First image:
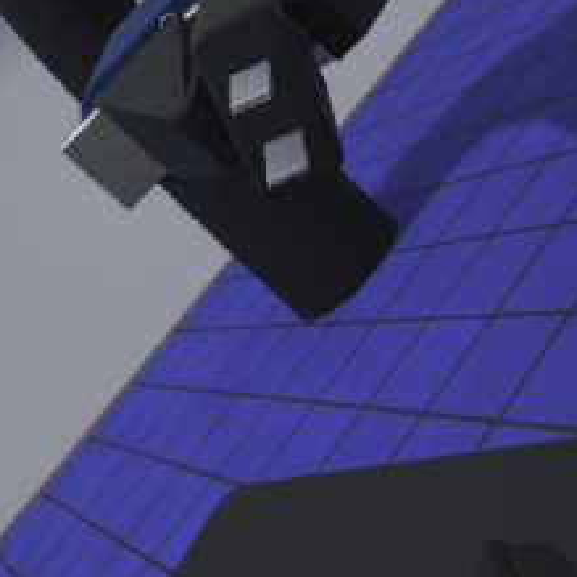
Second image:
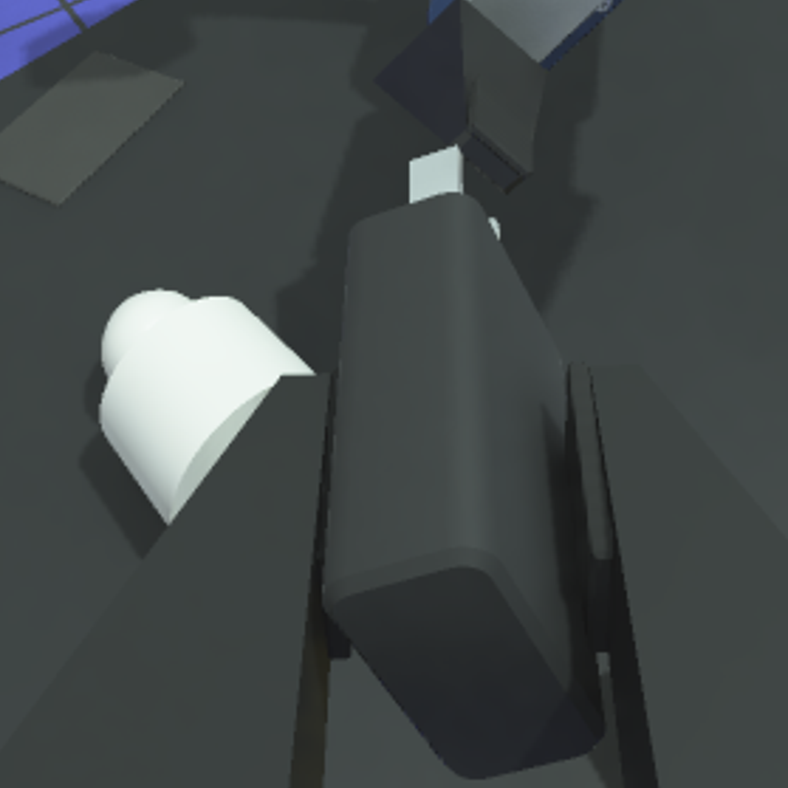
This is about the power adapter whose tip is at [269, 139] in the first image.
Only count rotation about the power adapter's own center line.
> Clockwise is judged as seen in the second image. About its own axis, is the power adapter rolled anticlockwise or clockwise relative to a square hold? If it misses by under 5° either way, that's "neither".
anticlockwise
